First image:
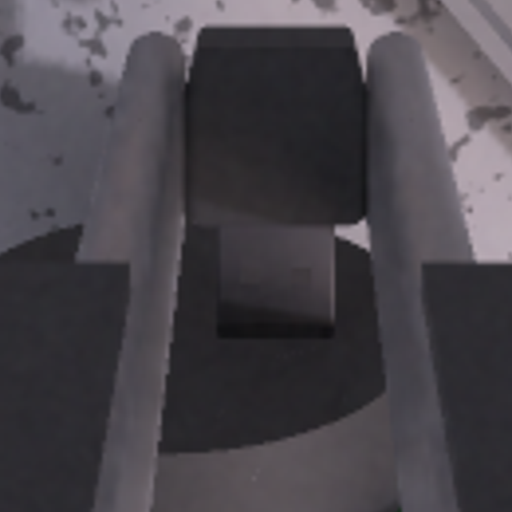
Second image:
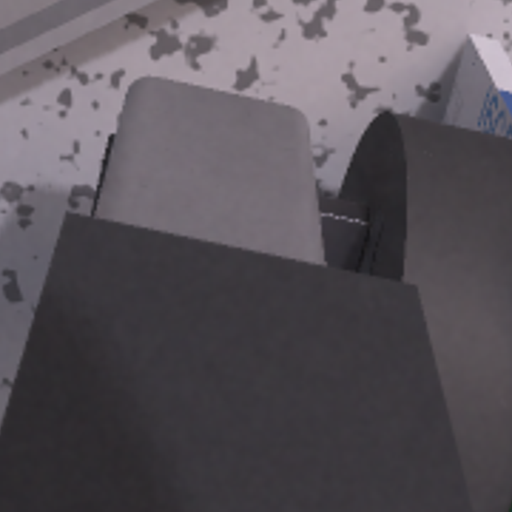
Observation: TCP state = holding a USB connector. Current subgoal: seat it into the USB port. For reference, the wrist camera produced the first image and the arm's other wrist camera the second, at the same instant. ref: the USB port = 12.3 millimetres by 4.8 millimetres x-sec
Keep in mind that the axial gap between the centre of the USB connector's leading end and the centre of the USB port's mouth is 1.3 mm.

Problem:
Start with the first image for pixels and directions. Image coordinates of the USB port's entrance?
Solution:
[275, 326]

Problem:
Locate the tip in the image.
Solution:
[275, 315]

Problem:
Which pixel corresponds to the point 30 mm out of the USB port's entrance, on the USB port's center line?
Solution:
[275, 56]

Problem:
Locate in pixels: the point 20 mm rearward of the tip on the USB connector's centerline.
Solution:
[275, 137]

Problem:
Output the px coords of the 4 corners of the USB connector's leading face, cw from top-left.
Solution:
[218, 305], [332, 305], [333, 326], [217, 326]

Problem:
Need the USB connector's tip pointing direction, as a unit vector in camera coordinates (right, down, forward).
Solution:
[0.00, 0.96, 0.26]

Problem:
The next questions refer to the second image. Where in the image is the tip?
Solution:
[356, 260]

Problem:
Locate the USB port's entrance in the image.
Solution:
[368, 261]

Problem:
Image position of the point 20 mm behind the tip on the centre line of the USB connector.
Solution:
[186, 223]

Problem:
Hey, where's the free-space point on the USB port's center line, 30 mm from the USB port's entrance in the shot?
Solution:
[111, 207]

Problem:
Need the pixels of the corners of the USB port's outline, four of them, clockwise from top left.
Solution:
[379, 204], [384, 224], [356, 320], [353, 297]

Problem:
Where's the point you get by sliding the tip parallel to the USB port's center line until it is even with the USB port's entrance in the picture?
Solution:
[368, 262]

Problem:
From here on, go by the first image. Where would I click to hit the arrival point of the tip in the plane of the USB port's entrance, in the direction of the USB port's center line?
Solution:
[275, 327]
